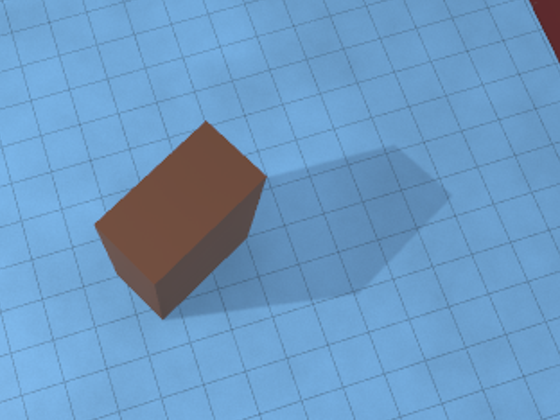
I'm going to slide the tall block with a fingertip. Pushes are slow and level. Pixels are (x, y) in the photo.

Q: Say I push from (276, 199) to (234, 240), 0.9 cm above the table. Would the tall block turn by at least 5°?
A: Yes
